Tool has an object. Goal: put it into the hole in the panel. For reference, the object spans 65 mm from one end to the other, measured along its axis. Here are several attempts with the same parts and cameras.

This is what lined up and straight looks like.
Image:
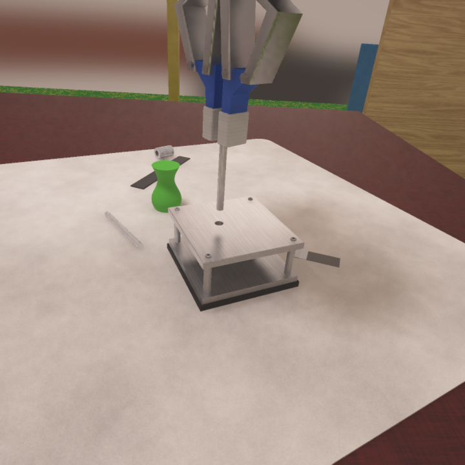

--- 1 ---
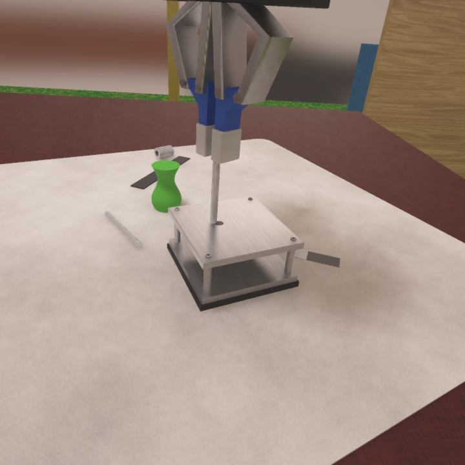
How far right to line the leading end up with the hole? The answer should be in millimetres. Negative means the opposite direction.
4.1

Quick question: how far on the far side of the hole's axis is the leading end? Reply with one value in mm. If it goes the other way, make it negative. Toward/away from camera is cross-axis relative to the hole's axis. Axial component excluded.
-0.6
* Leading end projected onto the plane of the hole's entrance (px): [213, 223]
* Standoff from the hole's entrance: 1.2 mm

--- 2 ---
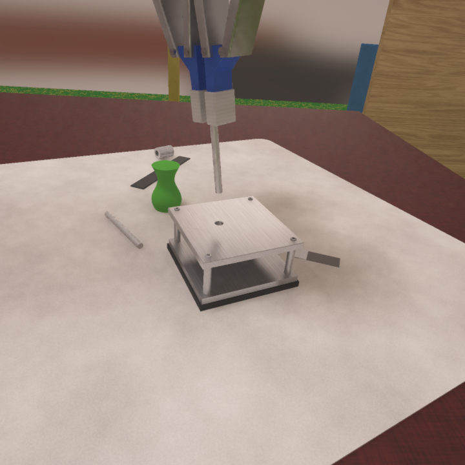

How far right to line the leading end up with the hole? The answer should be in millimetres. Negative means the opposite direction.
1.3

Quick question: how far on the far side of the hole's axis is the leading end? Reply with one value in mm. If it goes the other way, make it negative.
7.7
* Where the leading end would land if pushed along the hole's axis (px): [217, 217]
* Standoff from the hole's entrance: 20.8 mm

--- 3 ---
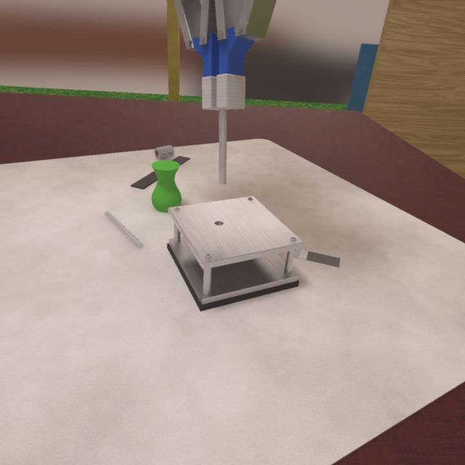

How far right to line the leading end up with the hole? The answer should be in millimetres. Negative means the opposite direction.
-1.0

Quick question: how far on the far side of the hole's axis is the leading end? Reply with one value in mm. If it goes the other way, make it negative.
3.6
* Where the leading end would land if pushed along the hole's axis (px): [220, 220]
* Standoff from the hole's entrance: 29.0 mm

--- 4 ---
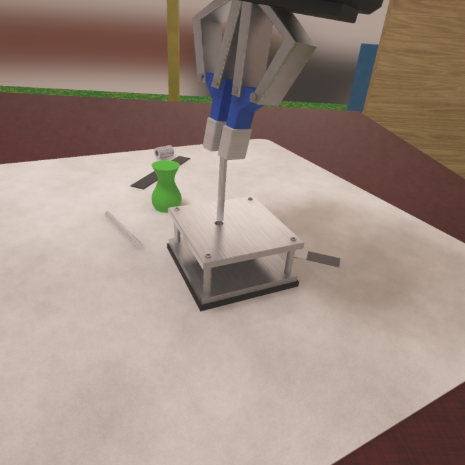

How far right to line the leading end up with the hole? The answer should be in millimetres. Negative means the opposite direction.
-0.5

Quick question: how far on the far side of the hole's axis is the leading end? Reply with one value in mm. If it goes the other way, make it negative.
1.1
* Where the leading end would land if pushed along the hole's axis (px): [219, 222]
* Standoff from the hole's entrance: 2.3 mm

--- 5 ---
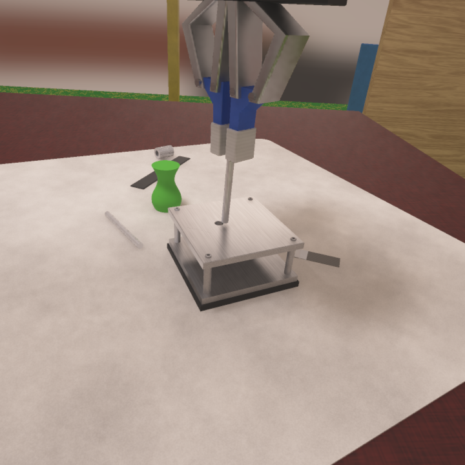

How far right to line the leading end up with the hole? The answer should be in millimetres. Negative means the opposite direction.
-4.0

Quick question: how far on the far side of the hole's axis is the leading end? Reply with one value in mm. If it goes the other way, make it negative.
-1.4
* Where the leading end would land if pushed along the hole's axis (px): [224, 224]
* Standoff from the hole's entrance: 2.3 mm

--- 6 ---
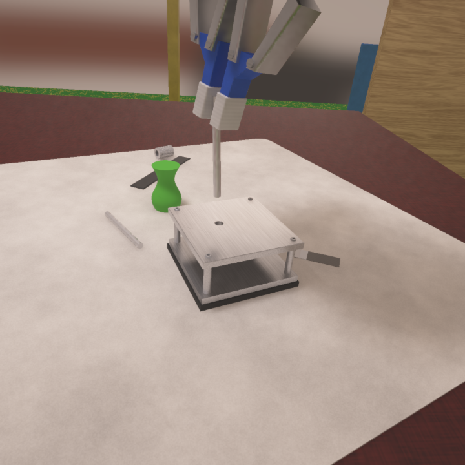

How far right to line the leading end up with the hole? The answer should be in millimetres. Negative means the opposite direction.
2.3

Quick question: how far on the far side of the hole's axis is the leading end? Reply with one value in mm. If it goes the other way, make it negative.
-2.2
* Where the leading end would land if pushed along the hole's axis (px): [215, 224]
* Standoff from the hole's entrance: 22.2 mm

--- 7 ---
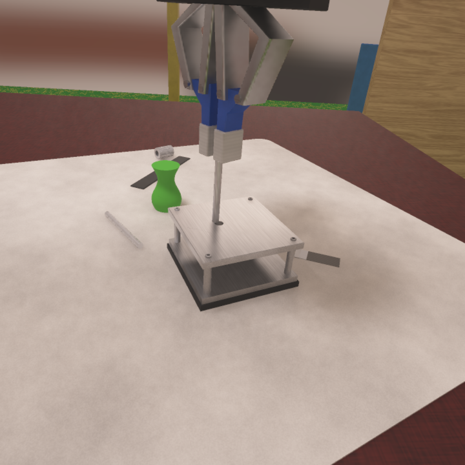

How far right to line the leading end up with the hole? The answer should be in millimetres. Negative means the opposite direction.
2.7

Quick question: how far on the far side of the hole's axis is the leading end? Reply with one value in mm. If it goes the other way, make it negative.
2.4
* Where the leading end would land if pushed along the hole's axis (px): [215, 221]
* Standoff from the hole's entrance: 0.2 mm
